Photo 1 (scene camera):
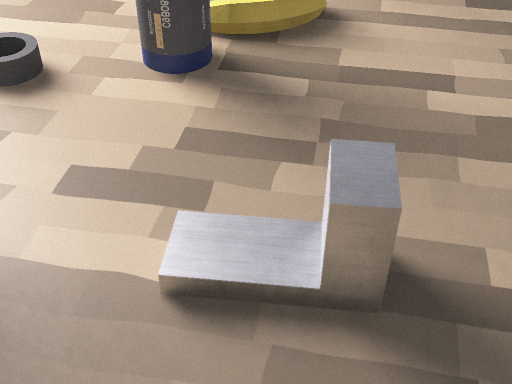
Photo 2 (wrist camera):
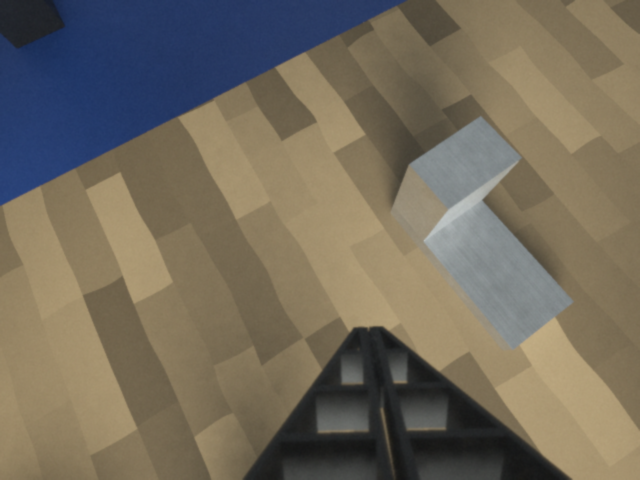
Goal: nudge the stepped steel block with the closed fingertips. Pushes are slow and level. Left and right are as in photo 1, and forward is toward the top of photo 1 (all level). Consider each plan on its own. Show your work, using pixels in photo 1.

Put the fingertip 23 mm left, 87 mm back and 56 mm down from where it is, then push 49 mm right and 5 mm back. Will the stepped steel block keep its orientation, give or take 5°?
Center of mass: (314, 237)
Path: (245, 185) to (358, 194)
The line of the push goes through the center of mass.
That leaves almost no lever to turn it.
Answer: Yes

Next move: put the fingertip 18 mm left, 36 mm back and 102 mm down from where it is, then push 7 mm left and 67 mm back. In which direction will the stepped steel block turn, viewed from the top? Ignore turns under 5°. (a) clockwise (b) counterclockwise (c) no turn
Center of mass: (314, 237)
Path: (255, 191) to (239, 283)
Looking along the push, its line passes 33 mm right of the center of mass.
Pushing on the right turns it counterclockwise.
Answer: b

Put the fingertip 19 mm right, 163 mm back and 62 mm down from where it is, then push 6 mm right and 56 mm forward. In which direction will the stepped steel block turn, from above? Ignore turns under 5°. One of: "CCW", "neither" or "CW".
Center of mass: (314, 237)
Path: (363, 339) to (359, 228)
Looking along the push, its line passes 18 mm right of the center of mass.
Pushing on the right turns it counterclockwise.
Answer: CCW
